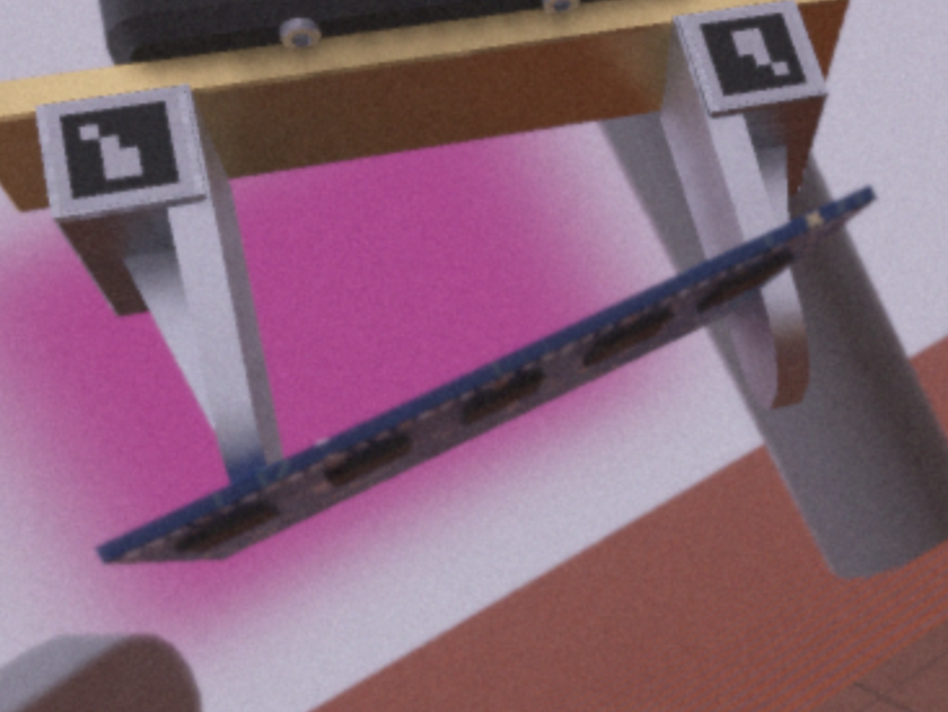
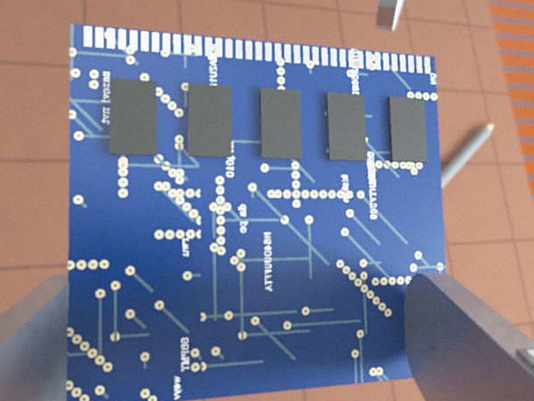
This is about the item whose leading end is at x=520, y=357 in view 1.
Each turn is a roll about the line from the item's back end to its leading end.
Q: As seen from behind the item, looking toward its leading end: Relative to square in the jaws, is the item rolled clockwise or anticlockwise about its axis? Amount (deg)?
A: clockwise, 14.0 degrees

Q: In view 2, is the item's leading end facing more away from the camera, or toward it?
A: away

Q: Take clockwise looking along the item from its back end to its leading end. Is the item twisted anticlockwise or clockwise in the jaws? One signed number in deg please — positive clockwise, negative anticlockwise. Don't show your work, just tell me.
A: 14.0
